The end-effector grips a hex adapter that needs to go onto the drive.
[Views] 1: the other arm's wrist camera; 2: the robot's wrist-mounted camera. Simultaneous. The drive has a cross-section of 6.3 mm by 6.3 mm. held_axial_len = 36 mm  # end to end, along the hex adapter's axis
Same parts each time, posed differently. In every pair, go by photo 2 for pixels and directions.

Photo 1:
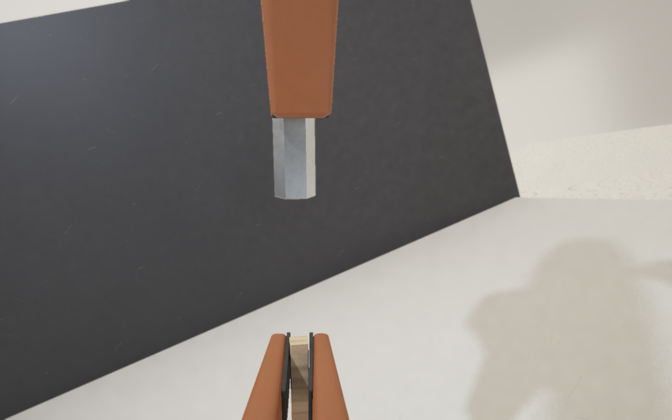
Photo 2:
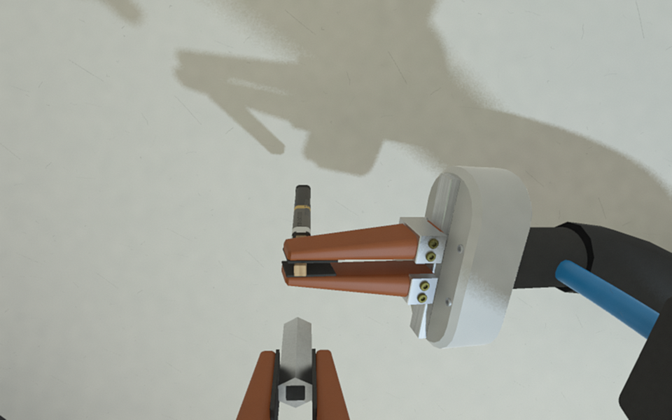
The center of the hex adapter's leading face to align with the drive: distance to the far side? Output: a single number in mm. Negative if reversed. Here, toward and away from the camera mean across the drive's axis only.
-0.2
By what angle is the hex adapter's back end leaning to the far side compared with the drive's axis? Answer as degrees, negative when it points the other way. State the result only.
0
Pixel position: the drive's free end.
[300, 270]
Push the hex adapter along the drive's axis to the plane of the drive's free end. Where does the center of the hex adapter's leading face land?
[300, 271]

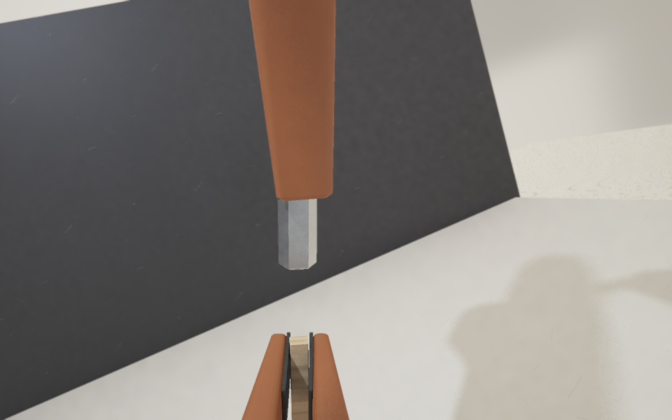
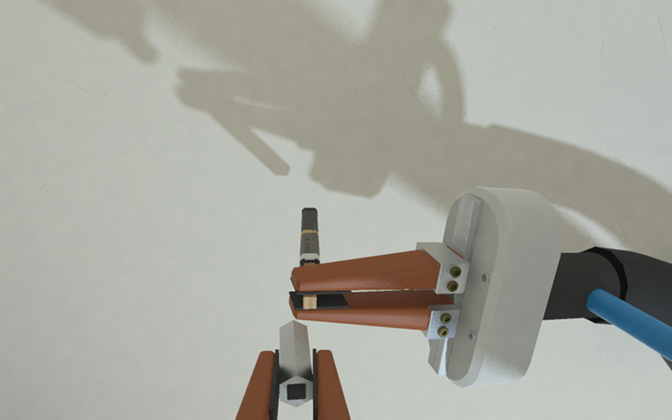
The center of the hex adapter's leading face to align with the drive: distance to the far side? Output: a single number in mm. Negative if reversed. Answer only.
0.4
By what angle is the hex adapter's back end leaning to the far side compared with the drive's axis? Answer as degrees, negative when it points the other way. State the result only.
-1
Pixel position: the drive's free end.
[309, 303]
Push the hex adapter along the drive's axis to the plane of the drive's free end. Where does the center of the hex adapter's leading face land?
[295, 302]

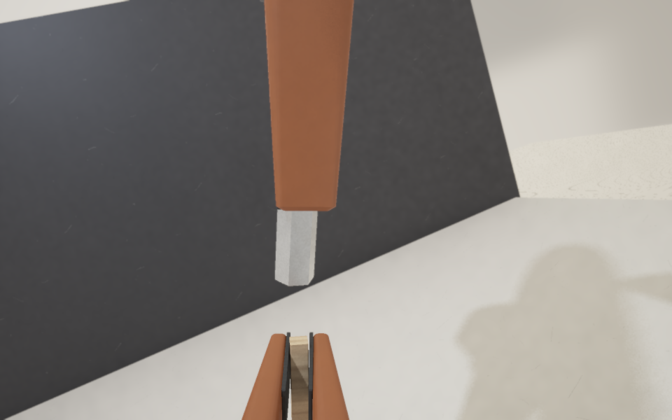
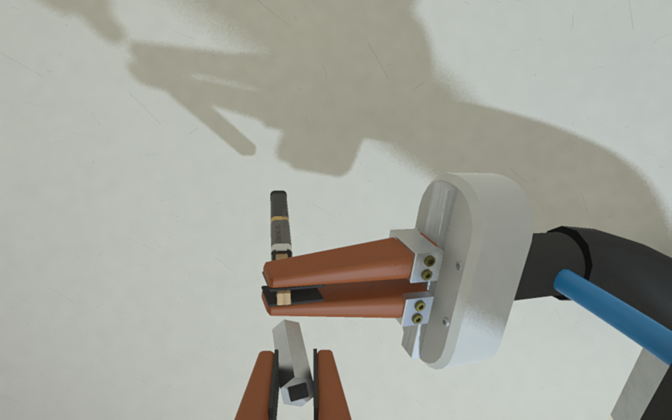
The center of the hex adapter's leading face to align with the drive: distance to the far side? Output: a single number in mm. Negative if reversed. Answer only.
-1.1
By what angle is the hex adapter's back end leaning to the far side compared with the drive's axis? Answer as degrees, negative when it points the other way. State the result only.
-3
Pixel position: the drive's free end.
[283, 299]
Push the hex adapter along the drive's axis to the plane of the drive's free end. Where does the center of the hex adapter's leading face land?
[285, 301]

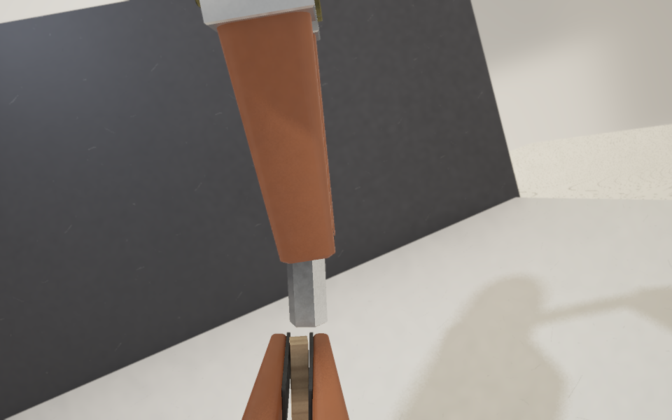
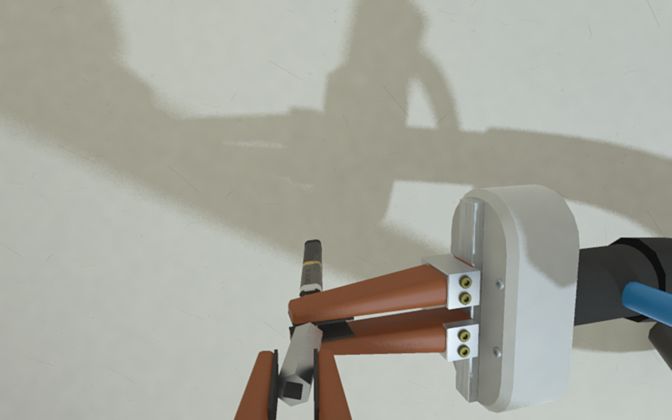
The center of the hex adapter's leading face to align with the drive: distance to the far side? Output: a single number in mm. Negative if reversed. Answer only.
3.5
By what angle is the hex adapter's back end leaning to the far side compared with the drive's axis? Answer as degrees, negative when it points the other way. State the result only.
3
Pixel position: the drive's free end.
[309, 336]
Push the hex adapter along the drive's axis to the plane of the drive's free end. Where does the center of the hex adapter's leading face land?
[308, 328]

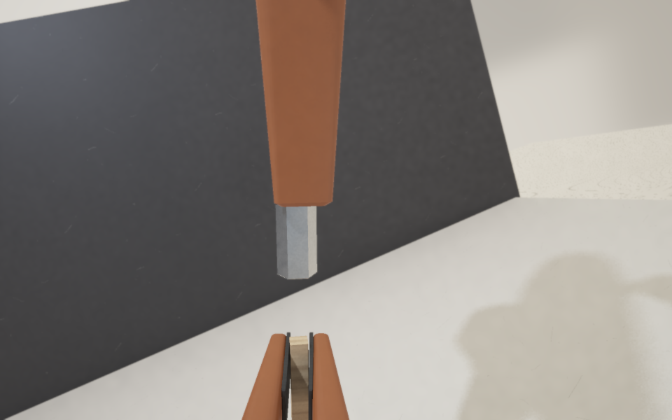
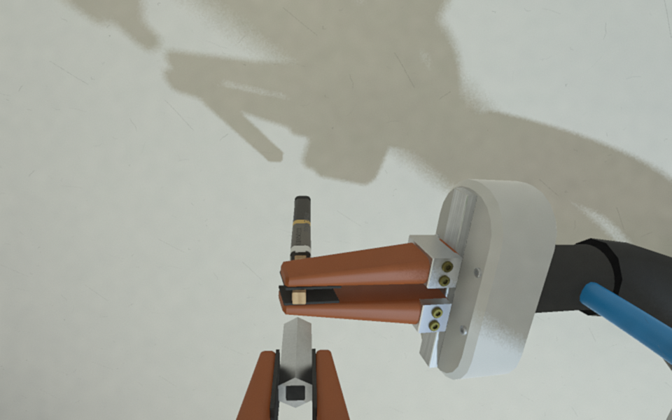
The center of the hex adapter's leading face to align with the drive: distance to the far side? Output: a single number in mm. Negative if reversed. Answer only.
0.0
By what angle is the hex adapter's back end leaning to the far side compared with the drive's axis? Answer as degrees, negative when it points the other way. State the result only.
0
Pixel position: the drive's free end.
[299, 298]
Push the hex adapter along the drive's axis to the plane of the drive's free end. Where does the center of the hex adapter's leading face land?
[299, 298]
